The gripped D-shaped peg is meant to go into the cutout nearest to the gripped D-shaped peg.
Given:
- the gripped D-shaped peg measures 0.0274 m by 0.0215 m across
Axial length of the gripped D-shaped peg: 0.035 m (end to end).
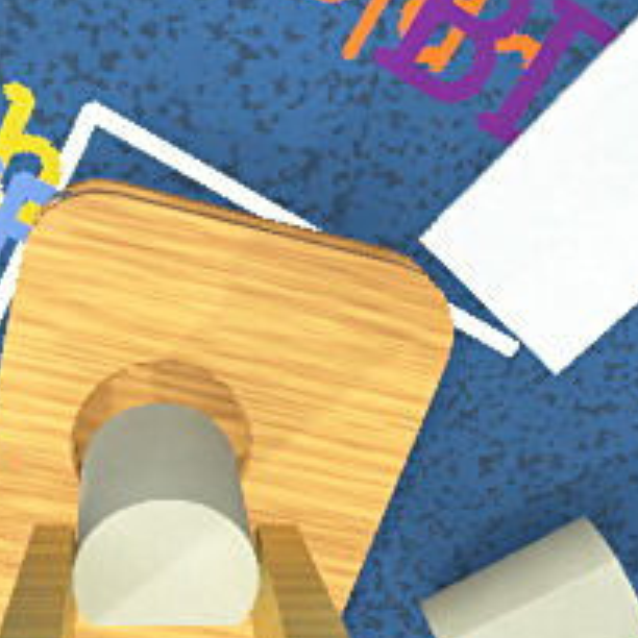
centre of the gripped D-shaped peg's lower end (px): (159, 474)
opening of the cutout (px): (161, 447)
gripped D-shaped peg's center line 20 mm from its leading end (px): (162, 531)
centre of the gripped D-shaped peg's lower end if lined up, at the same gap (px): (162, 462)
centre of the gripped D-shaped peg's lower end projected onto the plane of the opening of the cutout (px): (158, 459)
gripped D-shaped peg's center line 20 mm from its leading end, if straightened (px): (162, 531)

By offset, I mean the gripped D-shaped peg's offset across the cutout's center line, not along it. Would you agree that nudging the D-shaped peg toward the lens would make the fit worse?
No

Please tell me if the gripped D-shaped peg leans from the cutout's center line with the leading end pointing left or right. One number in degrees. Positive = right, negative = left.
0.0

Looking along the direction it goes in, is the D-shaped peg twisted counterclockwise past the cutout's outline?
Yes.
